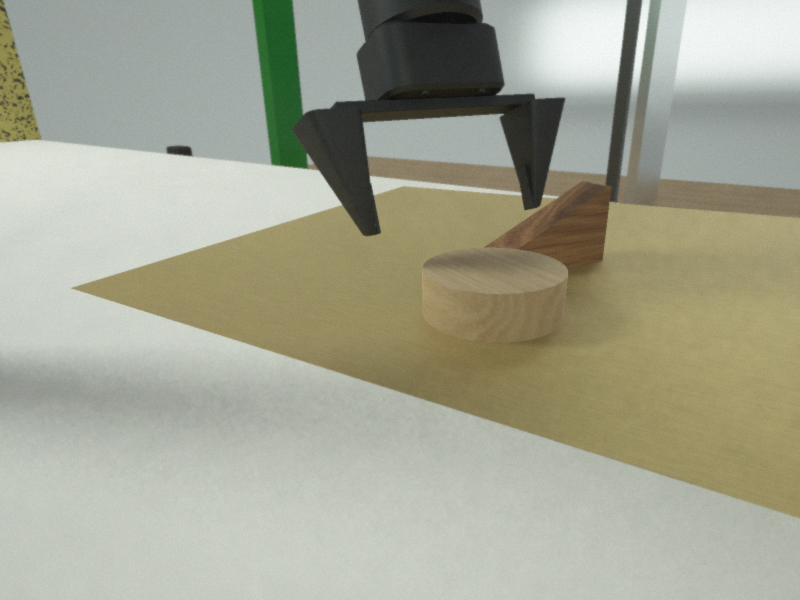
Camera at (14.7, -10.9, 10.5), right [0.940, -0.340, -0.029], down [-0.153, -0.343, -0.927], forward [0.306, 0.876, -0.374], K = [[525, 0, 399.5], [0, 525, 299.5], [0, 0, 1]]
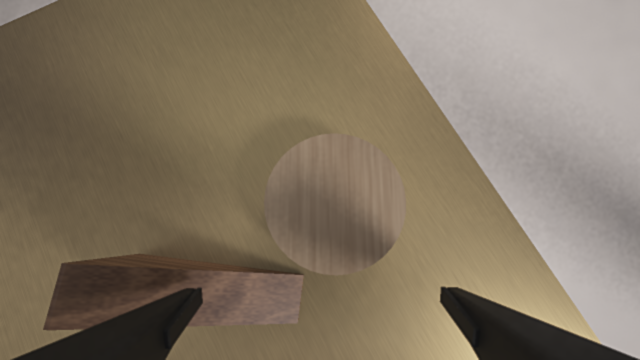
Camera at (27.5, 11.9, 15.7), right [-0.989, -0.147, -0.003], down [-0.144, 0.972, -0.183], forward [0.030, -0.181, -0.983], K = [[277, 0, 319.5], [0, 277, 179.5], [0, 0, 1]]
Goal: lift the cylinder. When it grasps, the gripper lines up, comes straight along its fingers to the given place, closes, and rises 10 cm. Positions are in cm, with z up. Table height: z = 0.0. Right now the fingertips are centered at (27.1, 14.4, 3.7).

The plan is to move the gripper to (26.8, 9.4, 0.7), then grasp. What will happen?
It's held firmly, and lifts cleanly.
